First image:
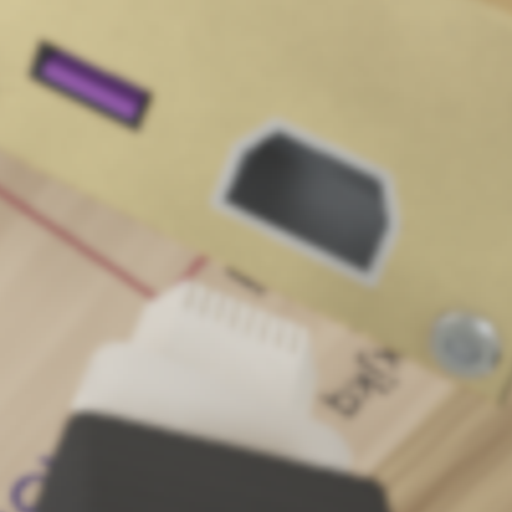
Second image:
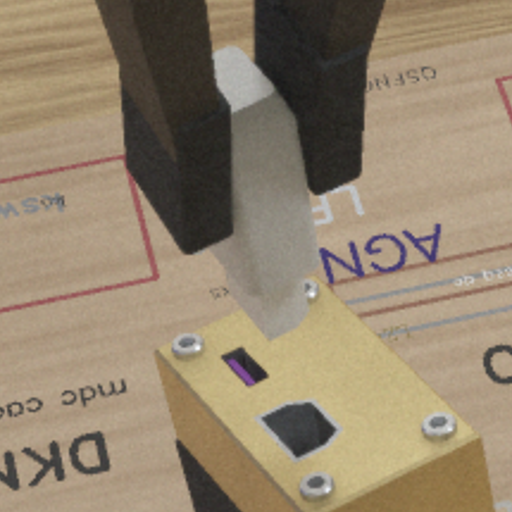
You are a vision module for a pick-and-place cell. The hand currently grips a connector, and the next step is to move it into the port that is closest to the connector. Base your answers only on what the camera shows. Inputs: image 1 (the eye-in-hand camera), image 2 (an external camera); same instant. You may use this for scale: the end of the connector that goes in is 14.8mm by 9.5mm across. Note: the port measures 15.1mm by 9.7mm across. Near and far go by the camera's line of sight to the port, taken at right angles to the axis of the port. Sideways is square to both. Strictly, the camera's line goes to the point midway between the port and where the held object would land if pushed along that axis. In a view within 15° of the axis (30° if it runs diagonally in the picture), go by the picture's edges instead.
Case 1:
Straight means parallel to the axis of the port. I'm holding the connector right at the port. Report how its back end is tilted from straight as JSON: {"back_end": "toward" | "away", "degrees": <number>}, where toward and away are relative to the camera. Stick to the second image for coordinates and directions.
{"back_end": "toward", "degrees": 9}
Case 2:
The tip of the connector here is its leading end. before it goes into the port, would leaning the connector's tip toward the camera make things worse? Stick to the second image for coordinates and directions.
no
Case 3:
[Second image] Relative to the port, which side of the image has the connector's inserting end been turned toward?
Left
